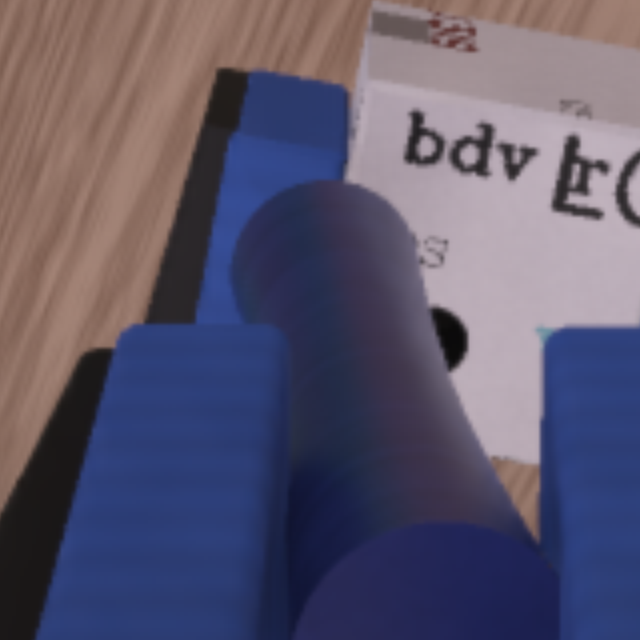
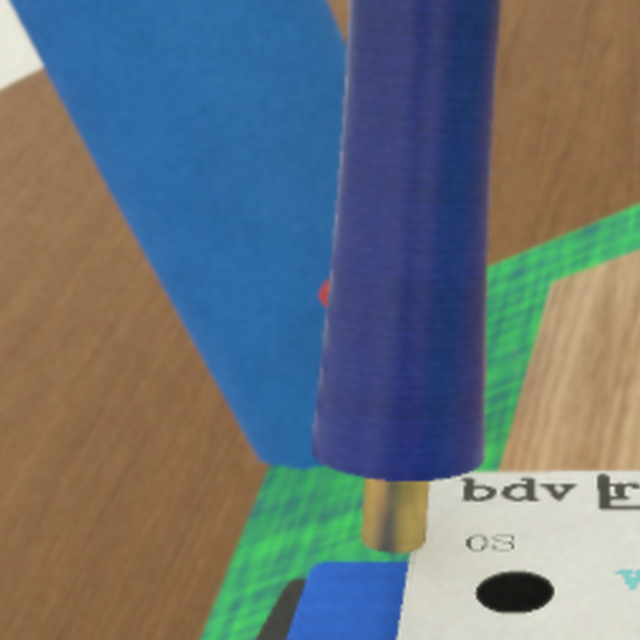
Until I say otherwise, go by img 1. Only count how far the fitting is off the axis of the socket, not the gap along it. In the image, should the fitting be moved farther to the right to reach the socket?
Yes
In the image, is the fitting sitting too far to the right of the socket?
No
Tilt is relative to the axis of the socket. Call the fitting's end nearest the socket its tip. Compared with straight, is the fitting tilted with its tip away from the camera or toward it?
It's tilted with its tip away from the camera.
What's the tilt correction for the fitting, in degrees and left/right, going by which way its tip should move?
7° right
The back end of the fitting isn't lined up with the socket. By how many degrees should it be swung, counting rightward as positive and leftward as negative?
-7°
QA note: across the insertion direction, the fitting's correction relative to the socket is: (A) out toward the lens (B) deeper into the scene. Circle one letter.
B
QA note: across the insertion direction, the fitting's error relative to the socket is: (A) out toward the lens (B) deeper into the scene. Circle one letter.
A
